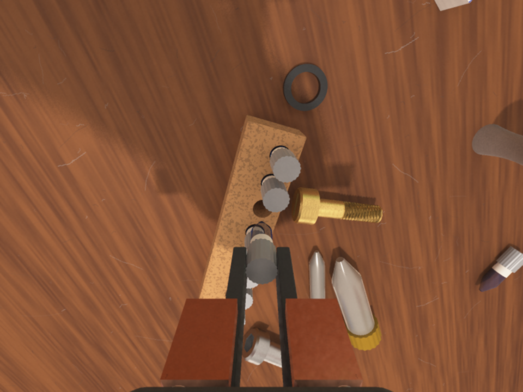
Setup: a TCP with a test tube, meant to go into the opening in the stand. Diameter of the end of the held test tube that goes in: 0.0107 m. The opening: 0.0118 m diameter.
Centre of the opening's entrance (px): (262, 208)
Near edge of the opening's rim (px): (261, 199)
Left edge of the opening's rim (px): (252, 210)
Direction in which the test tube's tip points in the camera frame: [0.00, -0.40, 0.92]
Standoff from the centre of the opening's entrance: 14.9 mm
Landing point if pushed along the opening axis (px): (259, 210)

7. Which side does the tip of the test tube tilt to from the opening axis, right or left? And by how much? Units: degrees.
Right, 4.5°

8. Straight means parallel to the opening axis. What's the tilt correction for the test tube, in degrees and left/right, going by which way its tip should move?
4.5° left
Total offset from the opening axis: 2.2 mm
